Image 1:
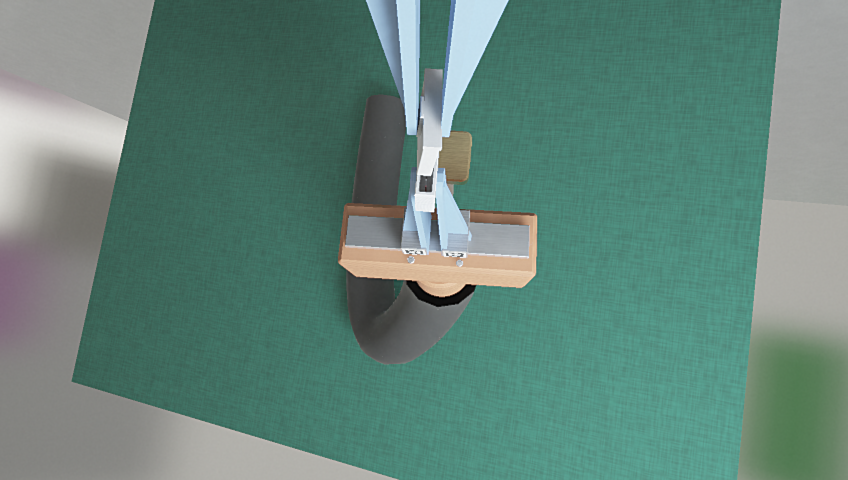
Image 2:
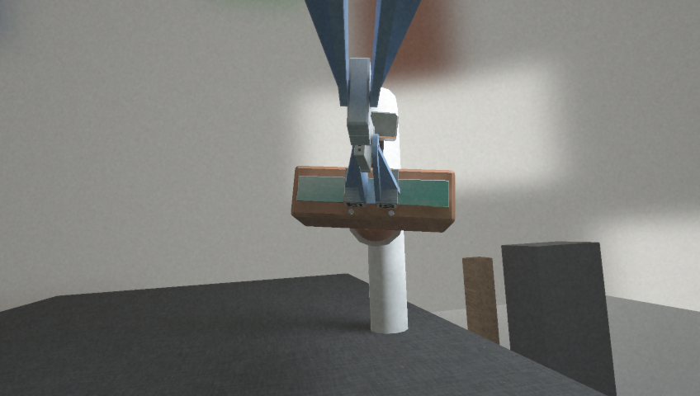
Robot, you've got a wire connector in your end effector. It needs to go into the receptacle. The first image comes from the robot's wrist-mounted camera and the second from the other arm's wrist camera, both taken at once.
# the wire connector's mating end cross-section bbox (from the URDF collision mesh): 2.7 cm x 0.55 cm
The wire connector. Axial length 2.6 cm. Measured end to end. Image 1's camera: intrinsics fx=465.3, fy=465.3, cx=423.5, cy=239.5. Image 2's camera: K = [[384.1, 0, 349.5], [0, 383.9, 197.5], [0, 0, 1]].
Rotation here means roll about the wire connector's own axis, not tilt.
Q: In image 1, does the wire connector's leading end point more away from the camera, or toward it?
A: away
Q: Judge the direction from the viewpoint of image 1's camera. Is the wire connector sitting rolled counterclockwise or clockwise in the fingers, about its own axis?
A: counterclockwise
